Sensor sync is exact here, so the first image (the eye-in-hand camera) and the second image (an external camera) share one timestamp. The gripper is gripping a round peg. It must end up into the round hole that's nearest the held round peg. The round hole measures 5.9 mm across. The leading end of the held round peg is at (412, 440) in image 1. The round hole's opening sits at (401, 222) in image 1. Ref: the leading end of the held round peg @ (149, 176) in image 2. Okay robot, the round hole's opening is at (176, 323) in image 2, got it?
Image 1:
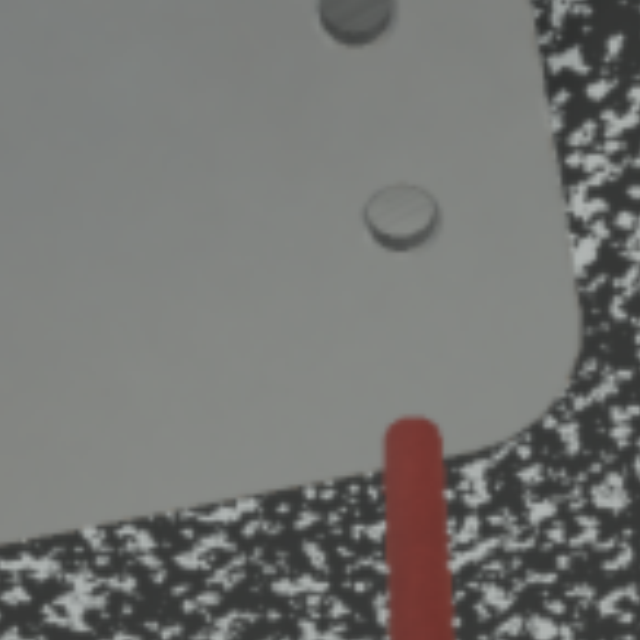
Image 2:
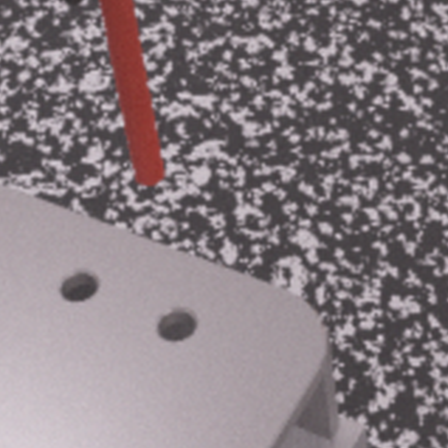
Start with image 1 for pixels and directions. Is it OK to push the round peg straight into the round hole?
Yes. It's lined up and straight, so slide it straight in.
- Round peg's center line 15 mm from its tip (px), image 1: (418, 557)
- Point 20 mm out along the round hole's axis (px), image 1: (407, 344)
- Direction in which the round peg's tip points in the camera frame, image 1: [0.03, -0.68, 0.73]
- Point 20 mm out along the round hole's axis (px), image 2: (159, 236)
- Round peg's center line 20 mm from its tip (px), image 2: (130, 73)
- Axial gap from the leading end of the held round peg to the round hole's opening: 0.033 m
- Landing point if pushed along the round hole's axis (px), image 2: (178, 325)
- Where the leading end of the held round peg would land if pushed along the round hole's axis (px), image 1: (401, 227)
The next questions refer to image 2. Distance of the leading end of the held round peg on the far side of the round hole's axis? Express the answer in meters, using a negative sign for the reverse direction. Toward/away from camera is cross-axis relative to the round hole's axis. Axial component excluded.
0.000
